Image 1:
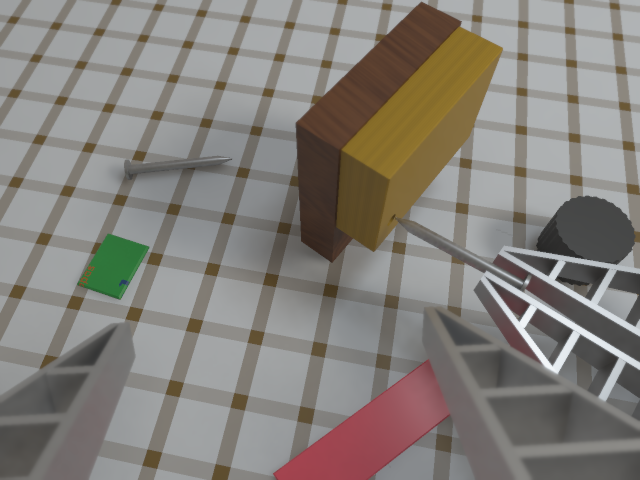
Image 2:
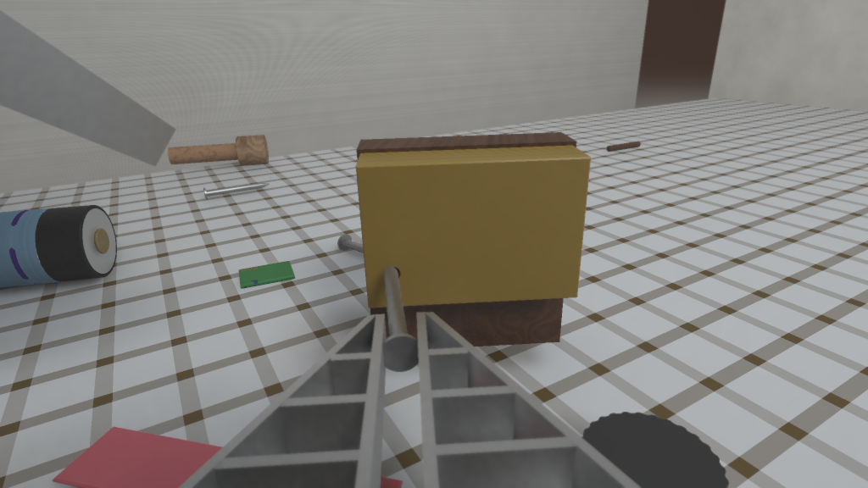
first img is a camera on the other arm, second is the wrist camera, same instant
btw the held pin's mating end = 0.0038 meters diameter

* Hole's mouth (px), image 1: (391, 220)
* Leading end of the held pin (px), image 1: (395, 217)
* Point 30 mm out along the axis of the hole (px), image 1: (474, 273)
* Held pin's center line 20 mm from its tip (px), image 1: (453, 249)
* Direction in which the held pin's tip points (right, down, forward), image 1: [-0.83, -0.48, 0.27]
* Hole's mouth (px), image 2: (392, 273)
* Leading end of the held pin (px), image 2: (389, 264)
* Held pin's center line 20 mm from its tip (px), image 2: (393, 299)
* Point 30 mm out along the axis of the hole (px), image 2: (389, 332)
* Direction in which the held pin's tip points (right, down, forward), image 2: [-0.14, -0.38, 0.92]
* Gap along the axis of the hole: 1.3 mm
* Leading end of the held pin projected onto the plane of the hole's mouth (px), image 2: (389, 262)
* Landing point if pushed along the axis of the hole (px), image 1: (391, 215)
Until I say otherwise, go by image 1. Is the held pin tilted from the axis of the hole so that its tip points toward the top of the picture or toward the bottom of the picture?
Down
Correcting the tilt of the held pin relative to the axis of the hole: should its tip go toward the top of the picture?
Yes
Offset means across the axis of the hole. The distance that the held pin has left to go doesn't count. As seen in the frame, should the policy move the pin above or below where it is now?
Below
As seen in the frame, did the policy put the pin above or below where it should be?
Above
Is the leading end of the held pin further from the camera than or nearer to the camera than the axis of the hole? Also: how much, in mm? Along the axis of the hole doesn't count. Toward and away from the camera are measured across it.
3.4 mm nearer
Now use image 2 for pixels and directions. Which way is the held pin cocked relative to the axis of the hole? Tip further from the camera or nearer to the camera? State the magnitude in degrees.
1 degree further
